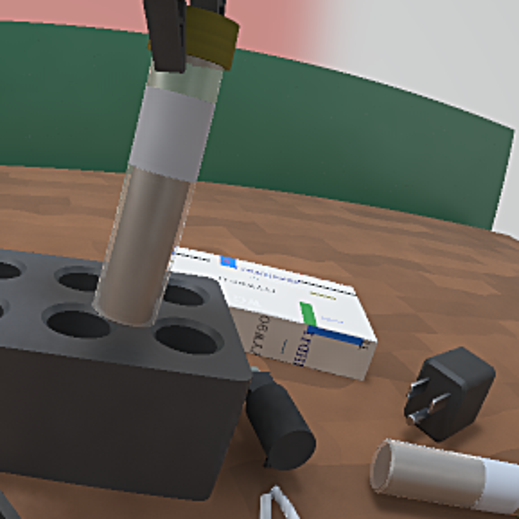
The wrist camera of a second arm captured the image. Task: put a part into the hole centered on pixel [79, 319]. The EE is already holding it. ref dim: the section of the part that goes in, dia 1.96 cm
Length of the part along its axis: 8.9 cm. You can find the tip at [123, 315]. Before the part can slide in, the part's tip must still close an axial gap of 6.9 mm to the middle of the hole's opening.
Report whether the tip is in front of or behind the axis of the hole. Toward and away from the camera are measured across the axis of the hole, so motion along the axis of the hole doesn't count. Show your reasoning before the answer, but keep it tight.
Tip at [123, 315], hole at [79, 319]
Gap along the axis ≈ 6.9 mm
Pushed straight in, it lands at [119, 335]
Its miss has a component of 9.5 px toward the viewer
Scale that way ≈ 1.46 px/mm
Offset = 9.5 / 1.46 = 6.5 mm
=> in front
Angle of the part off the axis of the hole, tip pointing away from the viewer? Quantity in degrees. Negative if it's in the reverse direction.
-5
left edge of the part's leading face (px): [95, 307]
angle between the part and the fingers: 15°
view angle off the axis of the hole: 64°
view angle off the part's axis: 70°
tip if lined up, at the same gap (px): [82, 299]
